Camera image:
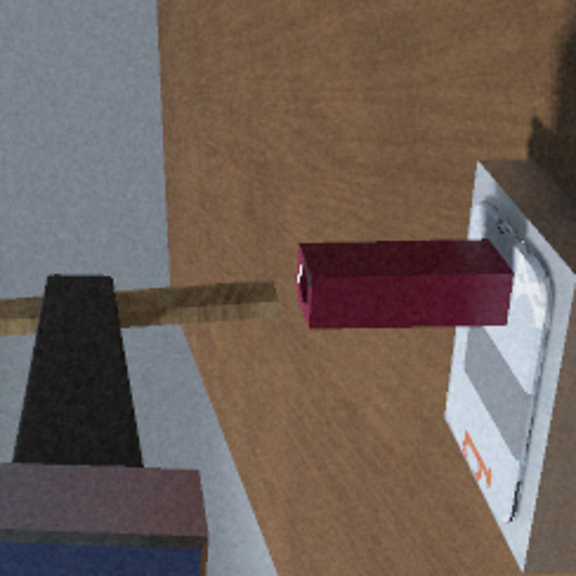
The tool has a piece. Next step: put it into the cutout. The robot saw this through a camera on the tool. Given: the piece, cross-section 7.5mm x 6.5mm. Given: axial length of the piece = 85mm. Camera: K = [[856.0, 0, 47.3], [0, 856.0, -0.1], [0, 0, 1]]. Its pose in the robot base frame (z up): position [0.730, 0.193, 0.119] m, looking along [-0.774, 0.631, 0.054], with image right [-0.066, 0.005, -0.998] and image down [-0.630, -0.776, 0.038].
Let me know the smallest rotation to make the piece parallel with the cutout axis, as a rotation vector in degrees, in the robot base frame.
[-2, 3, 0]
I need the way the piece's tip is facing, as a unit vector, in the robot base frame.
[0.05, 0.03, -1.00]
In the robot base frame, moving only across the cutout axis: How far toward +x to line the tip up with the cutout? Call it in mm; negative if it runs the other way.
-1.8
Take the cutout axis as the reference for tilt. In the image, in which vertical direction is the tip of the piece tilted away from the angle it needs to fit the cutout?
Up
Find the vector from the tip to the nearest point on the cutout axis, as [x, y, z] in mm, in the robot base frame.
[-1.8, 3.1, 0.0]
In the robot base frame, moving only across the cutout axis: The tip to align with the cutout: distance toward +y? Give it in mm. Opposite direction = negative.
+3.1
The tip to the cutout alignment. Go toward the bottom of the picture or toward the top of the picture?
up
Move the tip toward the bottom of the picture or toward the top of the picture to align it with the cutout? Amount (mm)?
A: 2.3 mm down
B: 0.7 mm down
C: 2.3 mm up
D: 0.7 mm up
C
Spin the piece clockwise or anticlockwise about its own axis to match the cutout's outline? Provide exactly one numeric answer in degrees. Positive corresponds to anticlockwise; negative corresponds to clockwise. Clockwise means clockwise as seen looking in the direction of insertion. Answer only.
-1
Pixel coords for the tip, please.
[274, 298]
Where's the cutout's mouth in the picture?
[303, 285]
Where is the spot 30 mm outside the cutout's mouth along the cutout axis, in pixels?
[152, 288]
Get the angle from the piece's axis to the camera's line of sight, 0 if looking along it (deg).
81
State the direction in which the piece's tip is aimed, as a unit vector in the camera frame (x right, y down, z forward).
[0.99, -0.09, -0.07]
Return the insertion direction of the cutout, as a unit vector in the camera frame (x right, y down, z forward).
[1.00, -0.04, -0.05]
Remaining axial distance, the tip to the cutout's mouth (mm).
6.4 mm
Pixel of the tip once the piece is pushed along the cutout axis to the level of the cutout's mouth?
[307, 297]
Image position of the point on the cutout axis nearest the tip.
[271, 286]
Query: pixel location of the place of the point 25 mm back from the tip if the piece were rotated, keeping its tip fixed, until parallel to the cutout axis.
[147, 300]
